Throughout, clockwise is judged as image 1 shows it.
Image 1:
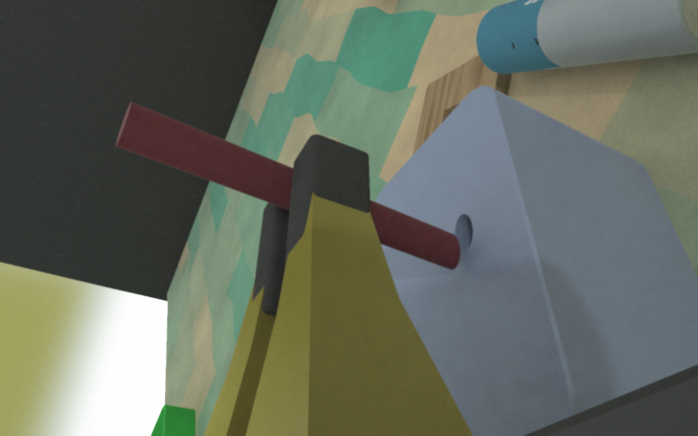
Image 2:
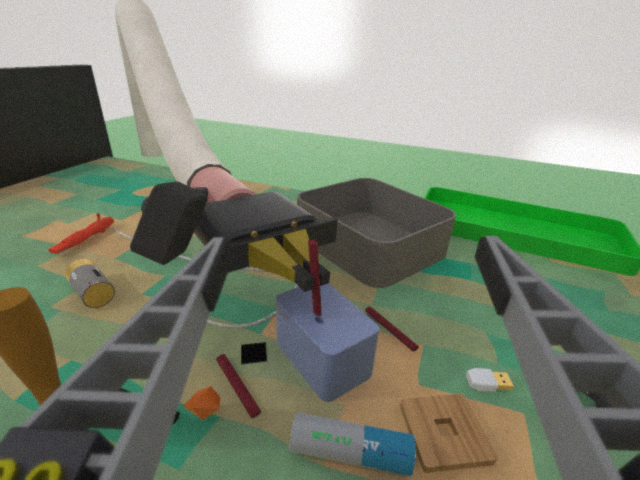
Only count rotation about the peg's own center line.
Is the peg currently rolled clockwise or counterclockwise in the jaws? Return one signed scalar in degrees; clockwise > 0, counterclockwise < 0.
-4
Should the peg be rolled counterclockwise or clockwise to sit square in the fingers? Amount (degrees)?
4° clockwise
